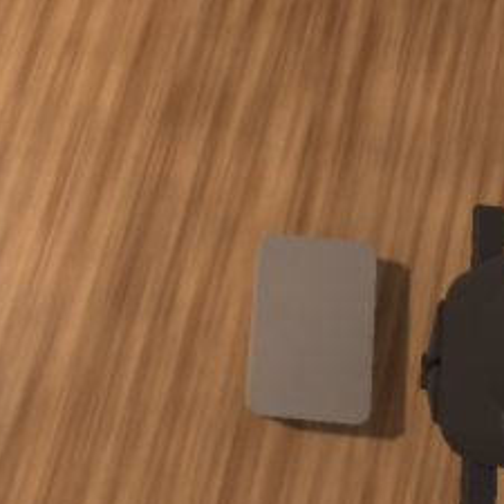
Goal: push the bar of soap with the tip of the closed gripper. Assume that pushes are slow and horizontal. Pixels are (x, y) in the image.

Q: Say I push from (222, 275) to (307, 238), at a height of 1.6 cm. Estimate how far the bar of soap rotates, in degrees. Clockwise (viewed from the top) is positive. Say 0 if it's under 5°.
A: 29

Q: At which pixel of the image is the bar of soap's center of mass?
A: (309, 329)

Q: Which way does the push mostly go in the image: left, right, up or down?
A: right
